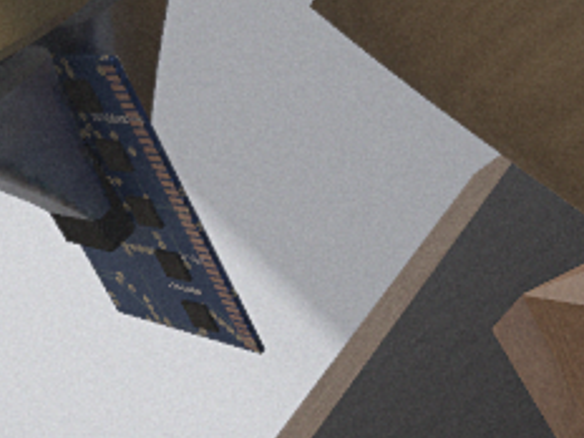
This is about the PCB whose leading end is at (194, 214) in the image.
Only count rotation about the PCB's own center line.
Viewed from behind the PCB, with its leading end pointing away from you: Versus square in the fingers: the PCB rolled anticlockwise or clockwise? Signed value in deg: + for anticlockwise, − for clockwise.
1
